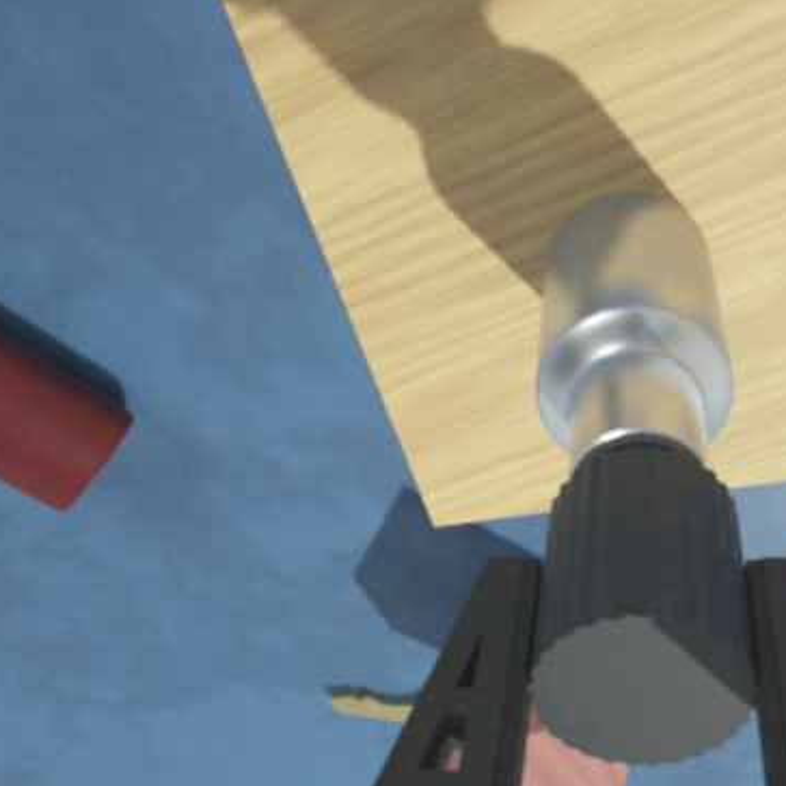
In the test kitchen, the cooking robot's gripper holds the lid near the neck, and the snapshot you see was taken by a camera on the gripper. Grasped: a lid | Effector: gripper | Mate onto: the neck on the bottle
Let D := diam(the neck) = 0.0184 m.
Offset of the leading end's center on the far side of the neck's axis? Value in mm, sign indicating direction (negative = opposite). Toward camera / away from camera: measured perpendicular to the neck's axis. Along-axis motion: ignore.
0.1
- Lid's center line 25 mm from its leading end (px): (643, 680)
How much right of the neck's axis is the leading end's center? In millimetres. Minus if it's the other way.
0.2
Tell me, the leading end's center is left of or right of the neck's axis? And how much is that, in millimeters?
Right, 0.2 mm
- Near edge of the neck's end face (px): (636, 429)
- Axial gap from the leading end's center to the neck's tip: 6.9 mm
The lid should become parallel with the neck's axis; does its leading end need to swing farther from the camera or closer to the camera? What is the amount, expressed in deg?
Closer, 2.5°
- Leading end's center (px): (643, 526)
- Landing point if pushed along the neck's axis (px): (641, 490)
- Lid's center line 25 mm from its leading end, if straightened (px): (652, 686)
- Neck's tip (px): (640, 489)
